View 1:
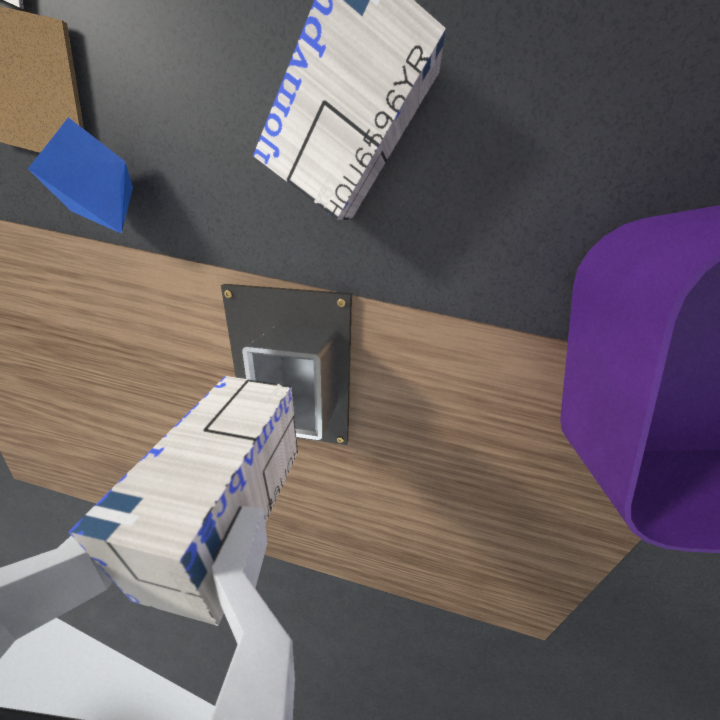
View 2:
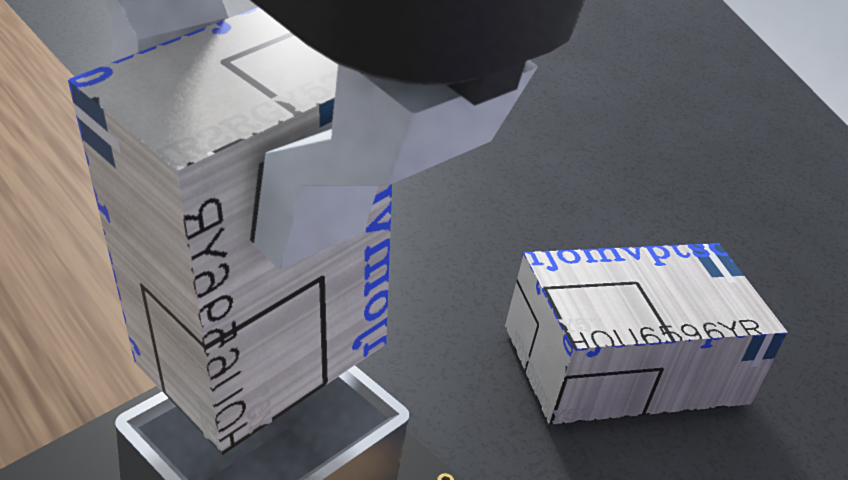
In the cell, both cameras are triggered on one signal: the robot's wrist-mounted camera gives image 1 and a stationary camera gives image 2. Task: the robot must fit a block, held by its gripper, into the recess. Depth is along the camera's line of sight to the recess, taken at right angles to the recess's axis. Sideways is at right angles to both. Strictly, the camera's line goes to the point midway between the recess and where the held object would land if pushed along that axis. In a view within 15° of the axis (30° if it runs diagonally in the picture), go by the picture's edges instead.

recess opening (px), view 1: (284, 396)
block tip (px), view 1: (264, 416)
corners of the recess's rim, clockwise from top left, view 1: (250, 354), (312, 361), (314, 433), (259, 425)
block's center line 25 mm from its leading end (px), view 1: (239, 452)
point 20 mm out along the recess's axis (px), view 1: (269, 415)
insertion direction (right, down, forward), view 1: [0.18, -0.41, 0.90]
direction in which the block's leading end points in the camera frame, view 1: [0.19, -0.51, 0.84]
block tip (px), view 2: (262, 353)
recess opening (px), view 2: (267, 417)
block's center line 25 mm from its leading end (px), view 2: (255, 279)
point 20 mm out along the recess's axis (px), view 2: (270, 361)
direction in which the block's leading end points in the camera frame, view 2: [-0.05, 0.74, 0.67]
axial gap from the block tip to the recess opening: 21 mm
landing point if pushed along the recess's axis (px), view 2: (259, 413)
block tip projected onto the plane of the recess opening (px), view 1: (280, 396)
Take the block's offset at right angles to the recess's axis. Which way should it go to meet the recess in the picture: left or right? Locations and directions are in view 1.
Right
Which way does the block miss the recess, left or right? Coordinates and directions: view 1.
left
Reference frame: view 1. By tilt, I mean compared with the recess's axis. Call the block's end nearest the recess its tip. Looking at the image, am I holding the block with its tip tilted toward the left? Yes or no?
Yes
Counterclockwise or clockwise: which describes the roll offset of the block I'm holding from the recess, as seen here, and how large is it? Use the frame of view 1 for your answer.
Clockwise, 2°.
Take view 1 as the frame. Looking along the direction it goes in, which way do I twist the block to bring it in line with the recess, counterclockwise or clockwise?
Twist it 2° counterclockwise.
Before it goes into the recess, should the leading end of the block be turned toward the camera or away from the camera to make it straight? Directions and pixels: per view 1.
away
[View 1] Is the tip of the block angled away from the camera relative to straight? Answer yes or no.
no
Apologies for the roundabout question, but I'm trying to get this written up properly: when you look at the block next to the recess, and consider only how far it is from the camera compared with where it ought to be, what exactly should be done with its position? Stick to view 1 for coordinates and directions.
Move it closer to the camera
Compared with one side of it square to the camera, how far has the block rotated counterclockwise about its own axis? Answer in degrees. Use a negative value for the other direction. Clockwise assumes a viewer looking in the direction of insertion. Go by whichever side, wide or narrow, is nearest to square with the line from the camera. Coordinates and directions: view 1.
31
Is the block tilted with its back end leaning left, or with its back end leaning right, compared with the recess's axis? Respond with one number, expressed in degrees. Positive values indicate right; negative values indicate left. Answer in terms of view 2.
-5
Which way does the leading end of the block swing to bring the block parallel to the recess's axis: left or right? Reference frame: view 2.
left
